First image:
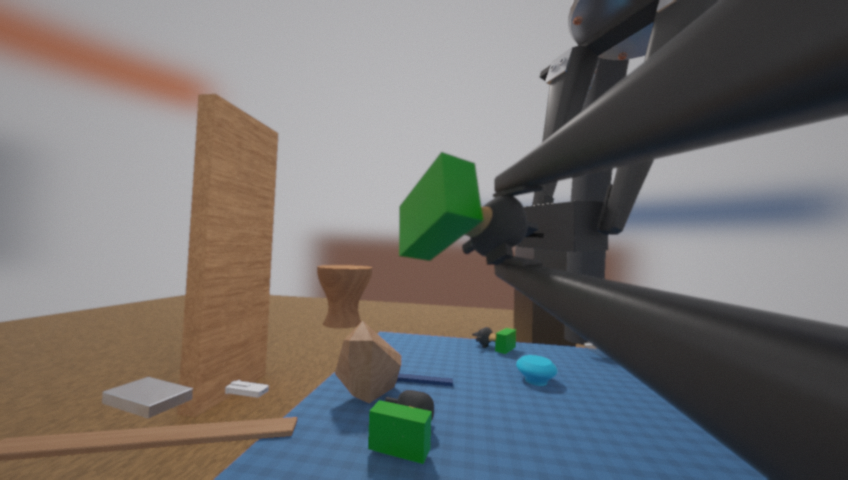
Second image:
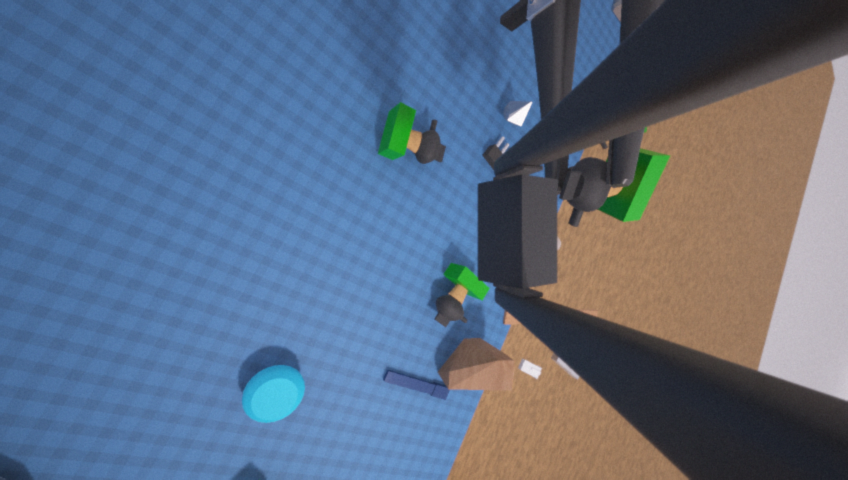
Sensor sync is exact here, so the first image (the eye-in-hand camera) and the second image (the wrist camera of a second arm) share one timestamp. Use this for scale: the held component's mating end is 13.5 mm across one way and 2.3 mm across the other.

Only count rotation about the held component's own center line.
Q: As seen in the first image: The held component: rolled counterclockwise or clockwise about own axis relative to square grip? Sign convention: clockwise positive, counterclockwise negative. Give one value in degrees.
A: -26
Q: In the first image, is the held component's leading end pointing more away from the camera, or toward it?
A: Away
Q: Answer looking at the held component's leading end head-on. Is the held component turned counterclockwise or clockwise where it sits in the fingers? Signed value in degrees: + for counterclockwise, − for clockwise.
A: -26
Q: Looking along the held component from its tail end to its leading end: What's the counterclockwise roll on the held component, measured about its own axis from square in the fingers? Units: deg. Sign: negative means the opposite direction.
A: +26
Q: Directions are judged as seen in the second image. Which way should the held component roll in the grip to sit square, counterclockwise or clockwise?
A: Counterclockwise
